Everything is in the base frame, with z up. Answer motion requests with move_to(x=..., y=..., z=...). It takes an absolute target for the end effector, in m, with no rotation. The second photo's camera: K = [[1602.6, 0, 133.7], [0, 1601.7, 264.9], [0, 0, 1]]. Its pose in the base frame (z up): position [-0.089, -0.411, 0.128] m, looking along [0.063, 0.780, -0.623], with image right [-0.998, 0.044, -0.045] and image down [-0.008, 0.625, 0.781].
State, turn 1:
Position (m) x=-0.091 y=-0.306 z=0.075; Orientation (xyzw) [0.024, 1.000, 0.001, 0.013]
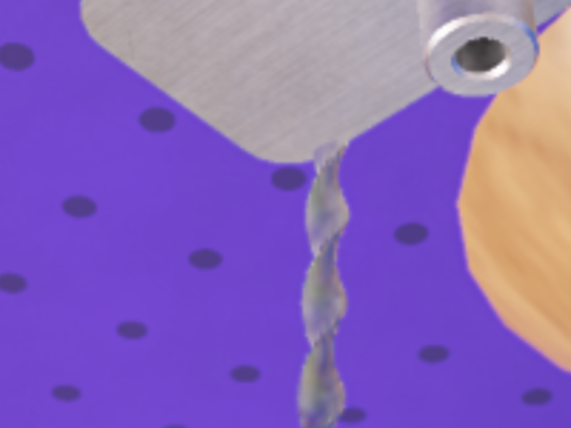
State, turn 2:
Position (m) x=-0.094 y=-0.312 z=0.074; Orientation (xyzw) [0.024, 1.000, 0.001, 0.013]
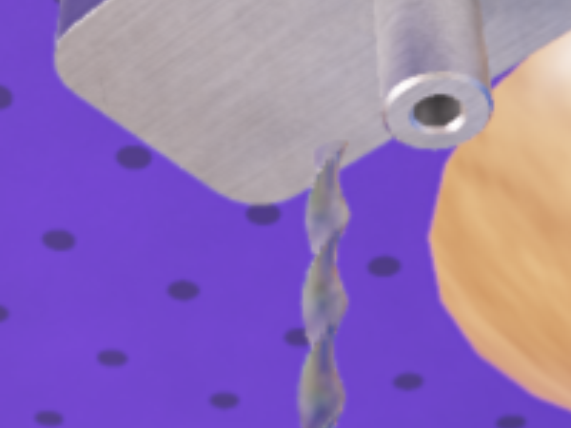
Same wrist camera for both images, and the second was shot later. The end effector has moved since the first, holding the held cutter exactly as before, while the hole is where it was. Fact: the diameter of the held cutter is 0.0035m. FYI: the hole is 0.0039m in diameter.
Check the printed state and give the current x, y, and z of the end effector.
x=-0.094 y=-0.312 z=0.074

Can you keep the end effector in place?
move_to(x=-0.094, y=-0.312, z=0.074)
